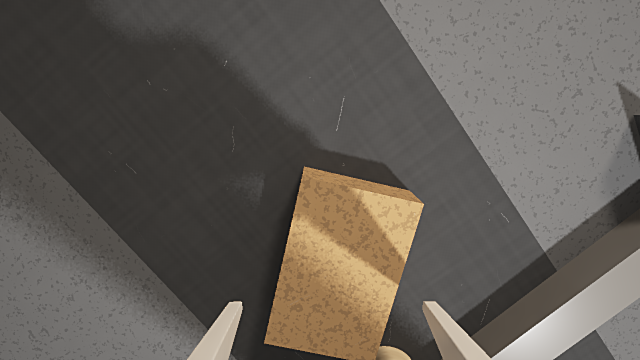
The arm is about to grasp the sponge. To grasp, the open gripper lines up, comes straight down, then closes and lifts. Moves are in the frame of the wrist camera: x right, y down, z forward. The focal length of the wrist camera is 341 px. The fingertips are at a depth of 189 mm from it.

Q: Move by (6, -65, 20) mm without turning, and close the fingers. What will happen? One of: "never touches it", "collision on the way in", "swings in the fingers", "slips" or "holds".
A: holds

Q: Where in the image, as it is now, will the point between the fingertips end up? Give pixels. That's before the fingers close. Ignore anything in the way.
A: (341, 187)

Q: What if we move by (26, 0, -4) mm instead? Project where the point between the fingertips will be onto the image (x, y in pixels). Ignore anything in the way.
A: (380, 308)

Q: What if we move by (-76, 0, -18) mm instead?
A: (182, 319)

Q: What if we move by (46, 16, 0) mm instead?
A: (416, 334)

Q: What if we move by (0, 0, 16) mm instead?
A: (331, 296)

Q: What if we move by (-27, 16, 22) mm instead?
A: (287, 317)

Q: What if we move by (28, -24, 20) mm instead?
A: (377, 253)

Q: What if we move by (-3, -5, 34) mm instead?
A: (325, 279)

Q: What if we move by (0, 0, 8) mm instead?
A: (332, 300)
